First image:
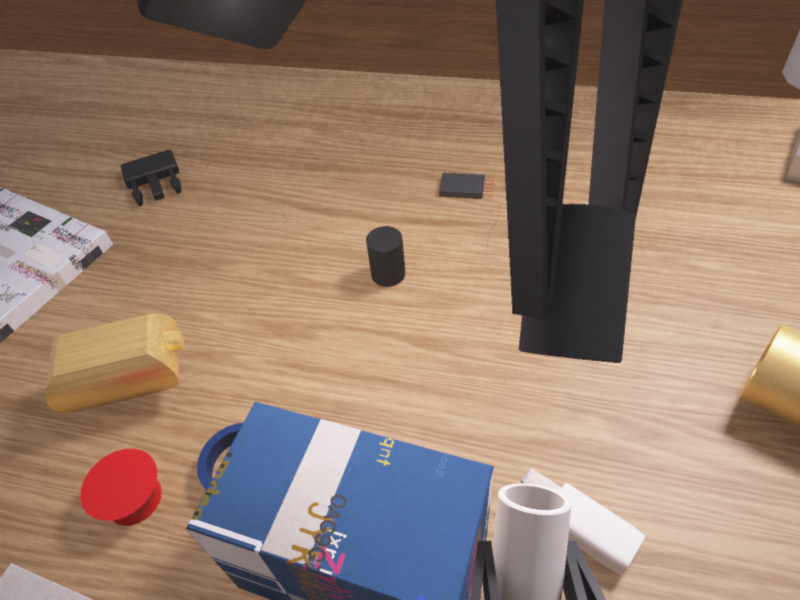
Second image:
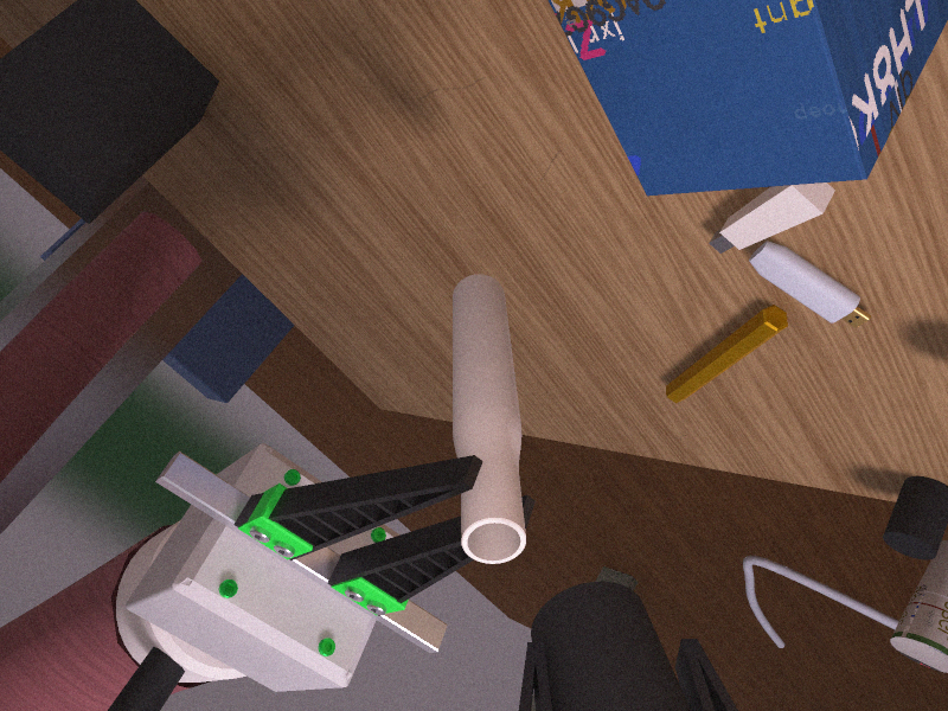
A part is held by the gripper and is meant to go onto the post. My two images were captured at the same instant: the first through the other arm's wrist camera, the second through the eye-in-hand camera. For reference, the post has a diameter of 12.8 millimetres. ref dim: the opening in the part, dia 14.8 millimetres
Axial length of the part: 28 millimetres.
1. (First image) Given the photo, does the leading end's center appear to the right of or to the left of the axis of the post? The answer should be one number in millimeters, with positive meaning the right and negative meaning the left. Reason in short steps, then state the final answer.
Leading end at (568, 356), post at (534, 497)
Gap along the axis ≈ 23.3 mm
Pushed straight on, it lands at (557, 471)
Its miss has a component of 19.9 px to the right
Scale that way ≈ 5.49 px/mm
Offset = 19.9 / 5.49 = 3.6 mm
=> 3.6
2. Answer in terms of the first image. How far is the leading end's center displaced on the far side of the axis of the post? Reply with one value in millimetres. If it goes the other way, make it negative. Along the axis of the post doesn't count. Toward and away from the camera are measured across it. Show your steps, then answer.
The first image: leading end at (568, 356), post at (534, 497)
The second image: leading end at (588, 623), post at (493, 542)
Let g be the gap along the axis, d the offset away from the first image's camera, and s the offset to the right in the first image
s ≈ 3.6 mm
In the first image it looks 27.2 mm out along the axis: 0.93 g + 0.37 d - 0.01 s = 27.2
In the second image it looks 14.8 mm across the axis (right is positive): 0.87 d + 0.49 s = 14.8
Solving: g = 23.3 mm, d = 15.0 mm
=> 15.0
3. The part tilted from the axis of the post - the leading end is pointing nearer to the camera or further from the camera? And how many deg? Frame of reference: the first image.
nearer, 8°
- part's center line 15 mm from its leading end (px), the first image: (576, 280)
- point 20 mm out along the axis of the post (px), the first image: (545, 387)
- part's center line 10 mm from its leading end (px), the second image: (605, 674)
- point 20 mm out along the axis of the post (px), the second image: (499, 628)
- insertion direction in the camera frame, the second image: [-0.02, -0.54, 0.84]
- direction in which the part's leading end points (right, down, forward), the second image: [-0.14, -0.46, 0.87]
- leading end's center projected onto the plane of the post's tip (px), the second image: (569, 522)
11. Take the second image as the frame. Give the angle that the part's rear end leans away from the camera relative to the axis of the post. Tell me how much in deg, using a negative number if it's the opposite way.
-3
